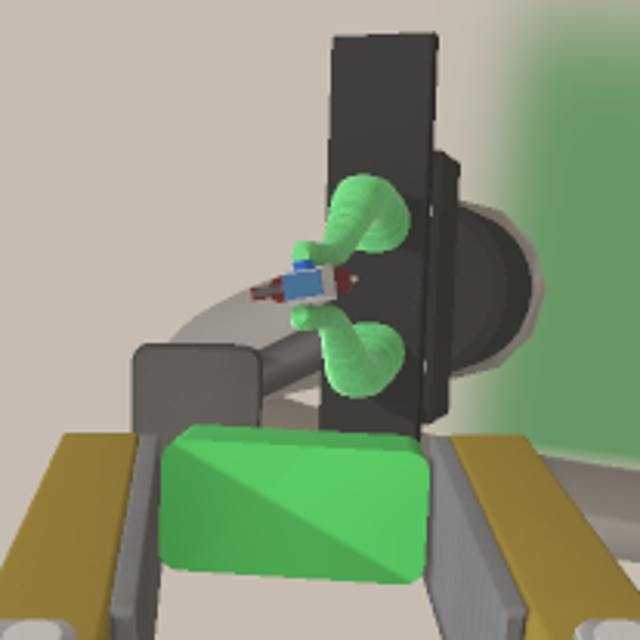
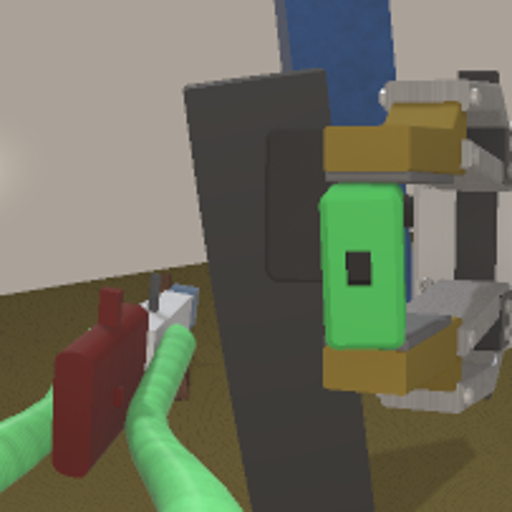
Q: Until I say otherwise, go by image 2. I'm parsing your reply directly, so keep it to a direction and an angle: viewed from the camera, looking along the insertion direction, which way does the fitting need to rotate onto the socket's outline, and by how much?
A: counterclockwise 11°

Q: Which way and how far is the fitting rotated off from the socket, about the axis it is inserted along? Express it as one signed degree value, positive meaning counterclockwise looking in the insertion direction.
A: -11°

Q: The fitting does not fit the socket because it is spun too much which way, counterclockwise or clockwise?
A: clockwise

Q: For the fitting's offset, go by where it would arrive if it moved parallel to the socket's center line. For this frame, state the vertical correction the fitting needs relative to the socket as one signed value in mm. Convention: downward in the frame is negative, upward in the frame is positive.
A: -0.7 mm

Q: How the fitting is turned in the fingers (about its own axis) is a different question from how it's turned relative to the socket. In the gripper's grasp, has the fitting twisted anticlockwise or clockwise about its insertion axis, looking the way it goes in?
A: Clockwise

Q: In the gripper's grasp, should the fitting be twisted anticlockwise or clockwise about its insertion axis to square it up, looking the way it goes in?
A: Anticlockwise

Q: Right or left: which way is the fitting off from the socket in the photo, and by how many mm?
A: Left, 25.8 mm

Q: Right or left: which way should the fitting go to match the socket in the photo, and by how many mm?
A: Right, 25.8 mm
